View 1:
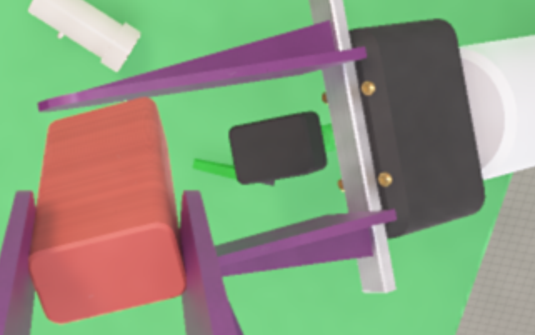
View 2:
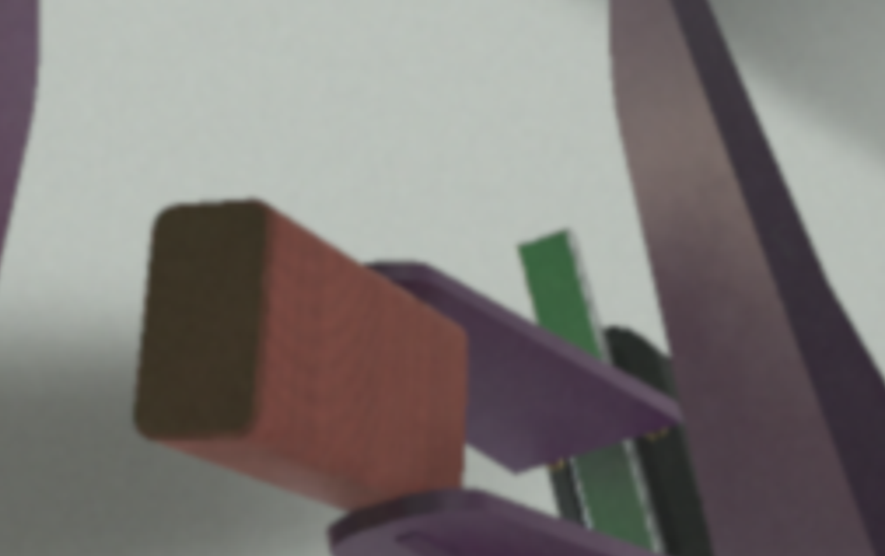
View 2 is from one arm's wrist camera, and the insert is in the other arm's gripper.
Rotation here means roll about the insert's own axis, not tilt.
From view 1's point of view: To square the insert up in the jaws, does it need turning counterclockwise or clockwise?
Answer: Clockwise
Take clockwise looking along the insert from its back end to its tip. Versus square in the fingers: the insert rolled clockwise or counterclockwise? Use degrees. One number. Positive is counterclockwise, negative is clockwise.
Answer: 16
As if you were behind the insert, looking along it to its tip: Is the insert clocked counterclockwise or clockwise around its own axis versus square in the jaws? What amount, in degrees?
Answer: Counterclockwise, 16°
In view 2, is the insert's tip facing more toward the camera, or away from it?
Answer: Toward
